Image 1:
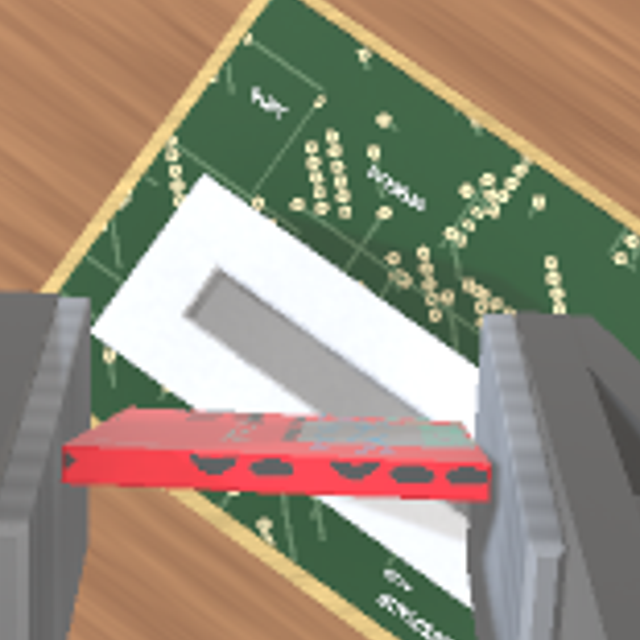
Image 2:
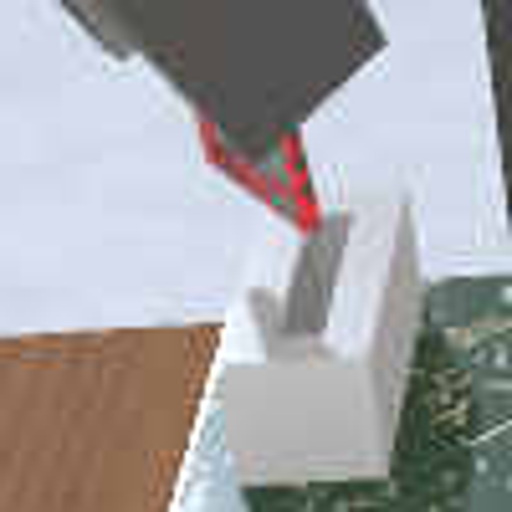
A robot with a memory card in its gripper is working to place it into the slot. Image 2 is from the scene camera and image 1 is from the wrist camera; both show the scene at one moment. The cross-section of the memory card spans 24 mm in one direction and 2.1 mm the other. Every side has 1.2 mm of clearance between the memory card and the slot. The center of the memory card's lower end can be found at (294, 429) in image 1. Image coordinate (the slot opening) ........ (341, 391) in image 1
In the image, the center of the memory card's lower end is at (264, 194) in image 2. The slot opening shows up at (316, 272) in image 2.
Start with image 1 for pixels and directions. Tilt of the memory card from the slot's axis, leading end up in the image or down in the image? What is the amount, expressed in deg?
Up, 4°
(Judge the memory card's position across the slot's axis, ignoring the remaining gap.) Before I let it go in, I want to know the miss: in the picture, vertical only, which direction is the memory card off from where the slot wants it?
Down
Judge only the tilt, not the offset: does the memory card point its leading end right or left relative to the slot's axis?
Right
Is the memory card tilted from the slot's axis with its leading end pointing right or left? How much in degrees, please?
Right, 3°
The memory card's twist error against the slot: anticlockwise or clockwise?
The twist error is anticlockwise.
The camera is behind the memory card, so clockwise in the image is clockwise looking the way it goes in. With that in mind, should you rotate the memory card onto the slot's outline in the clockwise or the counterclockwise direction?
Rotate it in the clockwise direction.
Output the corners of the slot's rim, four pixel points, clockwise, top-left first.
(218, 267), (499, 468), (466, 517), (185, 315)
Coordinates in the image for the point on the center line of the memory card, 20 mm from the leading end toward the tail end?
(283, 454)
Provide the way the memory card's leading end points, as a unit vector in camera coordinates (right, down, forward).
[0.03, 0.14, 0.99]
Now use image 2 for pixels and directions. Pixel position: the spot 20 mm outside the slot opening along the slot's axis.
(288, 92)
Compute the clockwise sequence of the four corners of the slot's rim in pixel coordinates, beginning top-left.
(310, 214), (352, 212), (321, 333), (277, 335)
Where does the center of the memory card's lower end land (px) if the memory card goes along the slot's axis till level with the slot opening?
(276, 268)
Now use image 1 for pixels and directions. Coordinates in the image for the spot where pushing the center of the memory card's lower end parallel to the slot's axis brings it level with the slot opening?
(293, 427)
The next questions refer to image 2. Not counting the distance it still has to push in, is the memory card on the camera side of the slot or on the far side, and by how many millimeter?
On the far side, 2.3 mm.
